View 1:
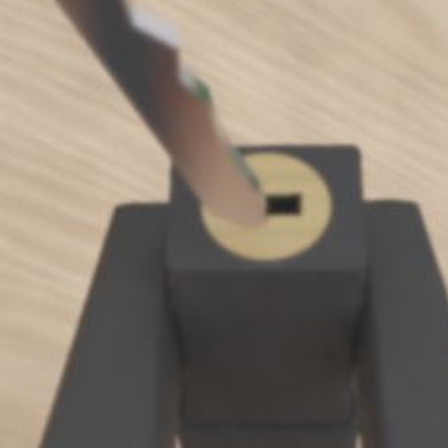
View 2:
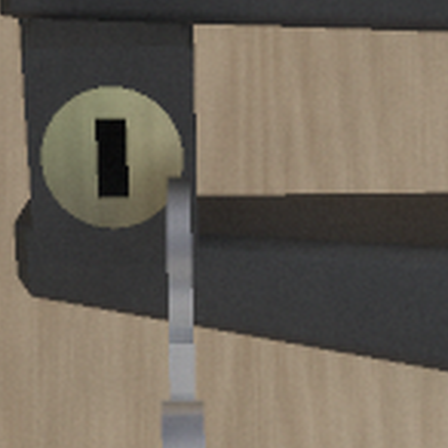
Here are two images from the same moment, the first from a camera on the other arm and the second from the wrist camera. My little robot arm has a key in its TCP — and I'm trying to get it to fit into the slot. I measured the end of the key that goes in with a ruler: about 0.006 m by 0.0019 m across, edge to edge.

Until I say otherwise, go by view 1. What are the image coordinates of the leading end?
(257, 218)
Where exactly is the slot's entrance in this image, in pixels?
(266, 205)
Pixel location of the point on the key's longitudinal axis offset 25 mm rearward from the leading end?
(131, 33)
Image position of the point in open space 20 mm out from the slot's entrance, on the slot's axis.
(265, 66)
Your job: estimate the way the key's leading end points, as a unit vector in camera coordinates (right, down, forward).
[0.37, 0.51, 0.77]
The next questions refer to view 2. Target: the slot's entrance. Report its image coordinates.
(112, 158)
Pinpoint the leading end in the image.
(178, 185)
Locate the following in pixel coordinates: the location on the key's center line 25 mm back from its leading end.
(182, 390)
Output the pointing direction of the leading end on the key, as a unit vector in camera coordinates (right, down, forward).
[-0.04, -0.77, 0.63]
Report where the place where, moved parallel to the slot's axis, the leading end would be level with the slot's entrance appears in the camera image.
(175, 166)
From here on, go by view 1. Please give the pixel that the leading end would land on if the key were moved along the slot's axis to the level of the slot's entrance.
(258, 253)
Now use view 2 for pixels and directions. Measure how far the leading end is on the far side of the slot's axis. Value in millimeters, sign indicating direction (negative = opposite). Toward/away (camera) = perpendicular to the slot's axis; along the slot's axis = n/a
1.1
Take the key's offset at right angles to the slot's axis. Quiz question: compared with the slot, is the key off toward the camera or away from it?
Away from it
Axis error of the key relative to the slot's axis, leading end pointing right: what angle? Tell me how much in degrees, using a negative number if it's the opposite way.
3
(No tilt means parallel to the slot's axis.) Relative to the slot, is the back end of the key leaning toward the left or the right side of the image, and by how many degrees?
Toward the left side, 3 degrees
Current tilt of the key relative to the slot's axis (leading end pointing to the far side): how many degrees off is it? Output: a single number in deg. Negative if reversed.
-21
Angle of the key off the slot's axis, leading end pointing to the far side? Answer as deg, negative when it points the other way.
-21
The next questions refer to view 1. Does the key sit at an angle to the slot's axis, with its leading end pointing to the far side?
no
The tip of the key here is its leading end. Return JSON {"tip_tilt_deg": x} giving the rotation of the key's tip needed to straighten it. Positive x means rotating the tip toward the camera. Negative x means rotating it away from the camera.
{"tip_tilt_deg": -2}
